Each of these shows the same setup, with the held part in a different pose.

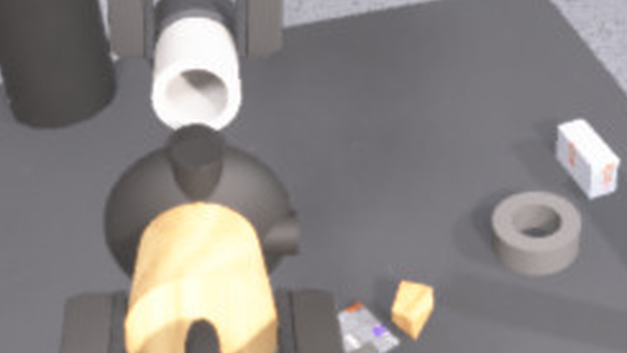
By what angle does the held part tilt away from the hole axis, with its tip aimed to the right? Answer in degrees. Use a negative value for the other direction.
-1
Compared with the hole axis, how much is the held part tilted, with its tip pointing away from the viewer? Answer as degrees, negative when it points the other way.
0
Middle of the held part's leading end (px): [196, 148]

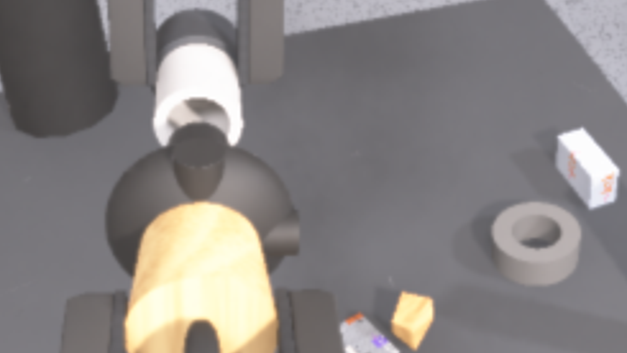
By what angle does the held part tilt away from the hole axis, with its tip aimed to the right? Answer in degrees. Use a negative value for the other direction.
0
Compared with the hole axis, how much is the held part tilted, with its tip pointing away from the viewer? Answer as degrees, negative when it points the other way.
0
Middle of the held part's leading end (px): [198, 147]
